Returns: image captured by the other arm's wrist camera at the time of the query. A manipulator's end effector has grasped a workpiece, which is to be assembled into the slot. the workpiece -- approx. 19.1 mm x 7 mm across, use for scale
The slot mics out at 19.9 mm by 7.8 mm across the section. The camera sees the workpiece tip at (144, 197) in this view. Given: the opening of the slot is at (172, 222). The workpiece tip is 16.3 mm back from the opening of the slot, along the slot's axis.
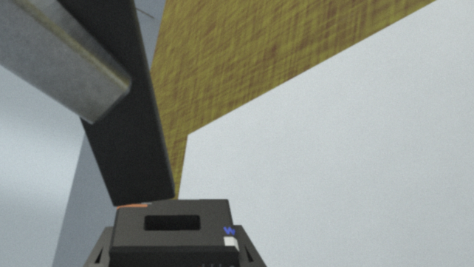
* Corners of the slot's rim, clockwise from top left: (144, 215), (199, 214), (201, 230), (143, 230)
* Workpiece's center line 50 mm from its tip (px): (90, 16)
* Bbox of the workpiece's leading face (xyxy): [116, 187, 173, 206]
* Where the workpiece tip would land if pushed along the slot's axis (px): (148, 234)
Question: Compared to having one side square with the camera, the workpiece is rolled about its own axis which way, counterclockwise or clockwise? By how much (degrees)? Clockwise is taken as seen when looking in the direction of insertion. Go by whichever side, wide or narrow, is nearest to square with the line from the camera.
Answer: Clockwise, 13.7 deg
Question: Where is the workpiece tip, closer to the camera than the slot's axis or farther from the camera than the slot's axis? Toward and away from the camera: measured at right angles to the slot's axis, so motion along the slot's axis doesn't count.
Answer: Closer
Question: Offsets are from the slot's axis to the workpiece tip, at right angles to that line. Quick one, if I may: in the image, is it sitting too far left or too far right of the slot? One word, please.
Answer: left
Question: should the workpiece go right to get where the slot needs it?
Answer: yes
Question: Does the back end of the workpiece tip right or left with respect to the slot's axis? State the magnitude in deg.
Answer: Left, 9.6 deg
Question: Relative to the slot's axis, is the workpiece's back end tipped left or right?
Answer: Left
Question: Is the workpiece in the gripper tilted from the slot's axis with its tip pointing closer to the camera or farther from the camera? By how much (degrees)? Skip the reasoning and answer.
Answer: Closer, 2.4 deg
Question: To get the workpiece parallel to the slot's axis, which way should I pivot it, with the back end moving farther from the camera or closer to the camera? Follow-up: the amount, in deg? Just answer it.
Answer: Closer, 2.4 deg
